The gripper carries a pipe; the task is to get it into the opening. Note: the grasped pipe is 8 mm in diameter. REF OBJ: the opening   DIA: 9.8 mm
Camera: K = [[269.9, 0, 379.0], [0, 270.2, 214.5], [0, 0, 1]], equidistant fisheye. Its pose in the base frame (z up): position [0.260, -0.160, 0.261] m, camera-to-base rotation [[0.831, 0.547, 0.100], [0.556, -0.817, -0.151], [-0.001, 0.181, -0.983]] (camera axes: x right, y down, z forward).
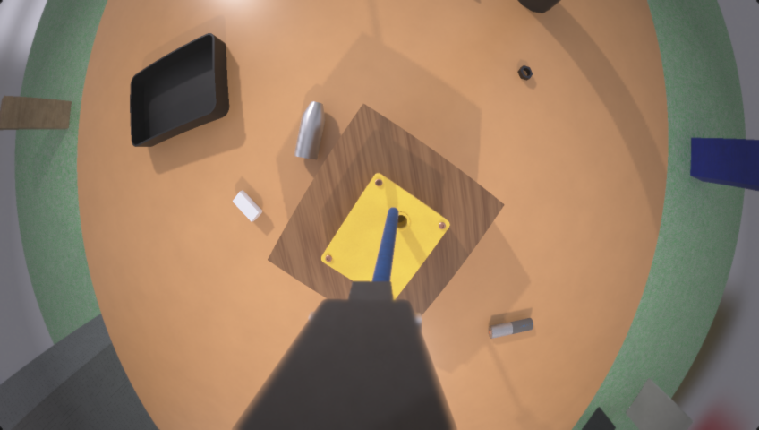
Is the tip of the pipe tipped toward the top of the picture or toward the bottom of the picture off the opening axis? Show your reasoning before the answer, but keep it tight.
Tip at [393, 212]
50 mm back along its center line: [387, 244]
If it were straight, that would be at [397, 228]
The difference has a component of 16.9 px toward the bottom of the picture
At about 1.77 px/mm, that's 16.9 / 1.77 = 9.5 mm
Its rear end leans asin(9.5 / 50) = 11° that way, so its tip points toward the top of the picture
Final answer: up

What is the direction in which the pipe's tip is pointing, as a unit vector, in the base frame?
[-0.02, 0.22, -0.98]

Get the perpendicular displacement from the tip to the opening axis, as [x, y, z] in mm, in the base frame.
[9.0, -2.9, 0.0]

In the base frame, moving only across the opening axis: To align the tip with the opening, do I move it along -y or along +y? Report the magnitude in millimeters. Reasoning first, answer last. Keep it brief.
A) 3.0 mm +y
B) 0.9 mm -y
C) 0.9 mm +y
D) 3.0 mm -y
Move right ≈ 5.8 mm, along [0.83, 0.56, 0.00]
Move toward the bottom of the picture ≈ 7.5 mm, along [0.56, -0.83, 0.00]
y: 5.8 × 0.56 + 7.5 × -0.83 = -3.0 mm
Final answer: D

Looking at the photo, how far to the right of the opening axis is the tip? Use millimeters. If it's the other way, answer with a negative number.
-5.8

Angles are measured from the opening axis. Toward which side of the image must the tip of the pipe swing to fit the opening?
Left

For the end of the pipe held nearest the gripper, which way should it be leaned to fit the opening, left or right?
right

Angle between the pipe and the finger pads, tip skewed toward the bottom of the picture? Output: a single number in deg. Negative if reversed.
-11

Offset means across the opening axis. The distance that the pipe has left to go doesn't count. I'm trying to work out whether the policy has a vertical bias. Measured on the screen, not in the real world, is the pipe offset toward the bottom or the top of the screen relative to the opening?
Top

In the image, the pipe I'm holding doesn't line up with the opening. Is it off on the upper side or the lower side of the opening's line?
upper

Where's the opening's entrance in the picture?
[400, 221]

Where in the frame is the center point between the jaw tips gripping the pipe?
[372, 312]

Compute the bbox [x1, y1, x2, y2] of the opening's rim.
[394, 215, 407, 228]

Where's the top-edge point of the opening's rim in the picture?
[401, 215]

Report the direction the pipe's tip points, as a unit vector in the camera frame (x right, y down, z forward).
[0.11, -0.36, 0.92]

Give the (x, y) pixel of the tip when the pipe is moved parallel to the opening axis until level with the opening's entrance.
[393, 211]
